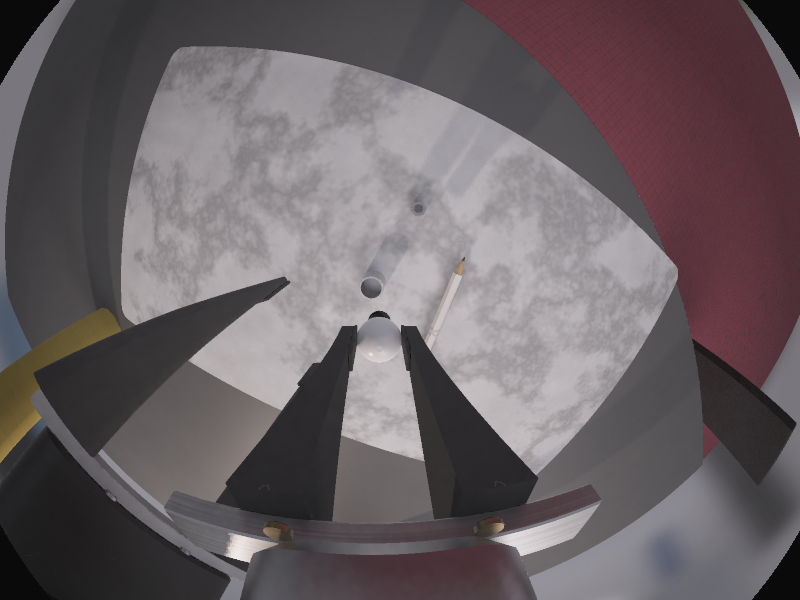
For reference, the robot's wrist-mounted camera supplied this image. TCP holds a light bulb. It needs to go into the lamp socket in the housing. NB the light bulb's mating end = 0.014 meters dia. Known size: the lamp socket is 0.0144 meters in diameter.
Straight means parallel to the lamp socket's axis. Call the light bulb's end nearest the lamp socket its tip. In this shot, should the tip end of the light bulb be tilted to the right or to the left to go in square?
It should be tilted to the right.
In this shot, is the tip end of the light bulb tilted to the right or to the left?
It's tilted to the left.
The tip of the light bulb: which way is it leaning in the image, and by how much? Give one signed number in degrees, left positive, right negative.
4.3°
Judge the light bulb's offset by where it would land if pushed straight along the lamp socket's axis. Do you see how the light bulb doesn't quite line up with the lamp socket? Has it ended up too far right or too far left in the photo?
It's ended up too far right.
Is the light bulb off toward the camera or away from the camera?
away from the camera
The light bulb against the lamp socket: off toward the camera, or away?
away
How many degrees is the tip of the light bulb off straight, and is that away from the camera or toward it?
6.2°, away from the camera
